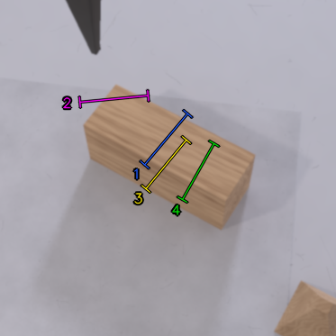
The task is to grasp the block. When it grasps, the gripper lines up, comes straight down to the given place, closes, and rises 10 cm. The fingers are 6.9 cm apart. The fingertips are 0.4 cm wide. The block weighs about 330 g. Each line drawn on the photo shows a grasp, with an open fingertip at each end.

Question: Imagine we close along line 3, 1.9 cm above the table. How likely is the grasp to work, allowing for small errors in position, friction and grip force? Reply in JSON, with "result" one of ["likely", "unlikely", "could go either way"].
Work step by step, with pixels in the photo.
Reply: Open fingertips: (145, 188) and (186, 139)
Way in: clear.
The fingers overlap it by 4.4 cm from their tips.
Width at the pads: 5.6 cm
Once gripped, the pads press on it head-on.
Weight: about 330 g
Center of mass: (168, 156), 0.1 cm horizontally from the middle of where it's gripped
The pads can hold that.
Answer: {"result": "likely"}
